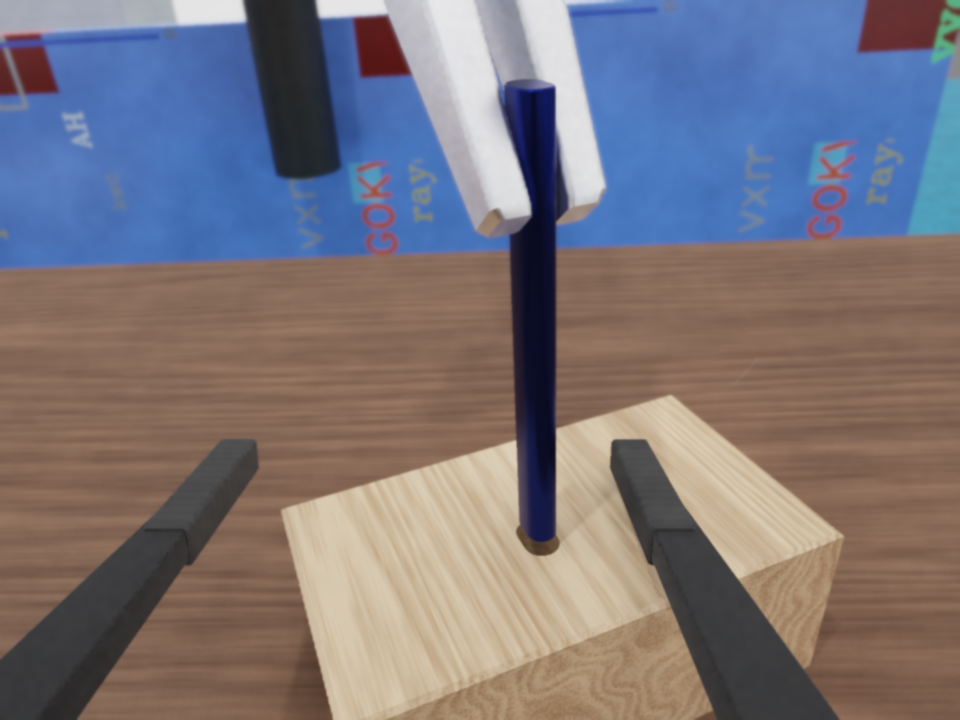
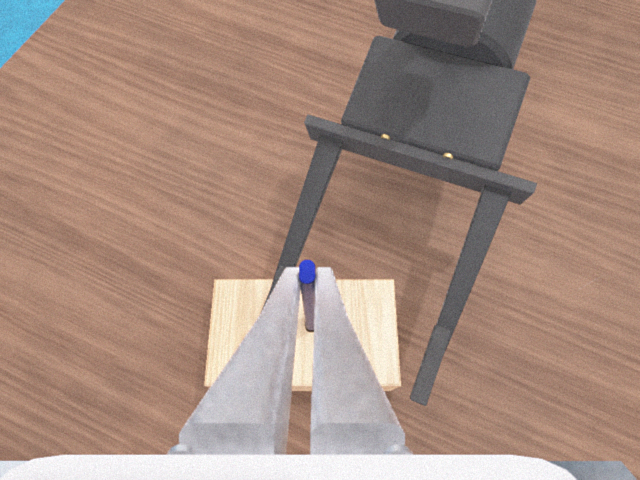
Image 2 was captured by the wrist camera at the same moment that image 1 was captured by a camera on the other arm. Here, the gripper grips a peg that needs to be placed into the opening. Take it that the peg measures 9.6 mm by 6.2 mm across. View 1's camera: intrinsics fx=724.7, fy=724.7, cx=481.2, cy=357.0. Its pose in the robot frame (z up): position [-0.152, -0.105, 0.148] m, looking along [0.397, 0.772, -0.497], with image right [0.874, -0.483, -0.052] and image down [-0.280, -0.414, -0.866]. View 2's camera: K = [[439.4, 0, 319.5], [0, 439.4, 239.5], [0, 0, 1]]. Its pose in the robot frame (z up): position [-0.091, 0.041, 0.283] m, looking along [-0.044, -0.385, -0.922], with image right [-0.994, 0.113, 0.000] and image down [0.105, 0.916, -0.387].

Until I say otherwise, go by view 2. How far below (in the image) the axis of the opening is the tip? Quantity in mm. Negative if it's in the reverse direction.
0.0
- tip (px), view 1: (537, 526)
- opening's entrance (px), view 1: (537, 537)
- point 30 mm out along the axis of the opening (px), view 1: (535, 416)
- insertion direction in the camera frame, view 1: [0.05, 0.87, 0.50]
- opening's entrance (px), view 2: (311, 322)
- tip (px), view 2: (311, 321)
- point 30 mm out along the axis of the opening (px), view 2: (310, 309)
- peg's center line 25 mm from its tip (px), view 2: (310, 310)
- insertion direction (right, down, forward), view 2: [0.00, 0.39, 0.92]
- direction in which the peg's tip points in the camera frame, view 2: [0.00, 0.39, 0.92]
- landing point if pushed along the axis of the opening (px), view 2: (311, 322)
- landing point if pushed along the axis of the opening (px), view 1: (537, 537)
